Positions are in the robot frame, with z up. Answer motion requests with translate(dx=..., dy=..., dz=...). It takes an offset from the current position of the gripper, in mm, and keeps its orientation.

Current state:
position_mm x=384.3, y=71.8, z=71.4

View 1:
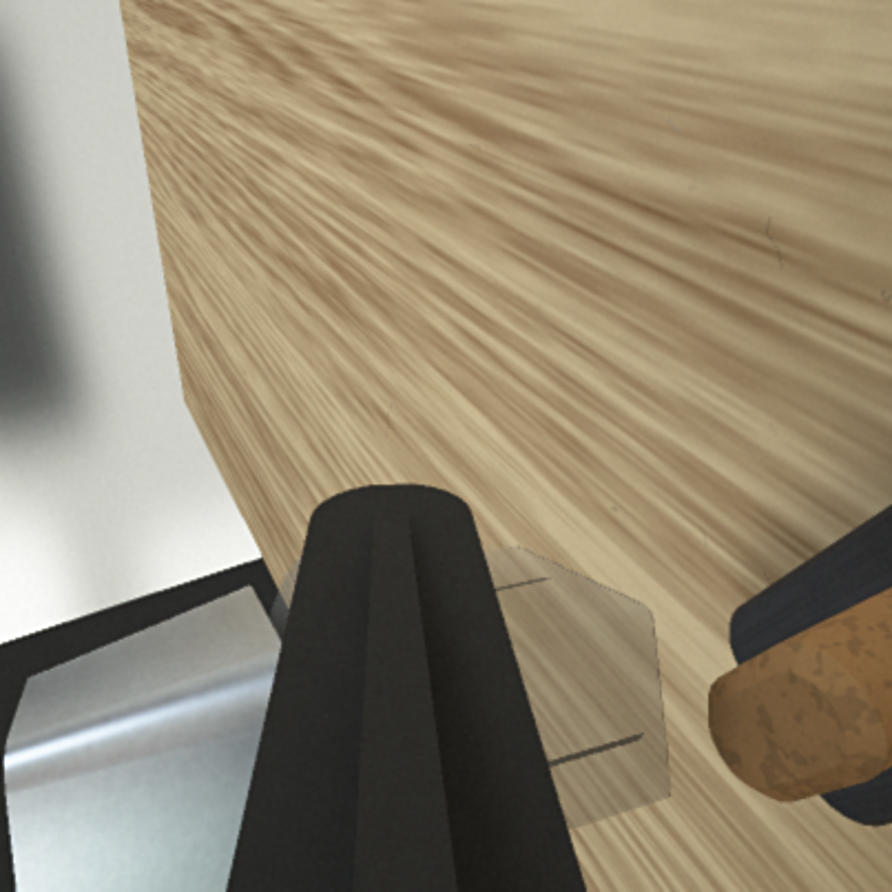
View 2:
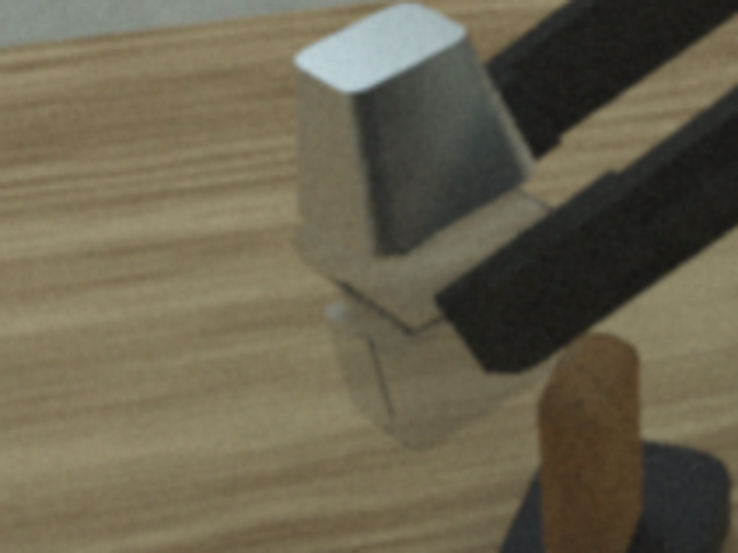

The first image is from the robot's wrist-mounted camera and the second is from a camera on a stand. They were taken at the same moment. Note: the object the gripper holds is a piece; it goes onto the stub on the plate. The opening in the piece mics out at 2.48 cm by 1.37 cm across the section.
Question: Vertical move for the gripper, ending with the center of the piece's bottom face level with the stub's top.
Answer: translate(dx=0.0, dy=0.0, dz=-6.4)
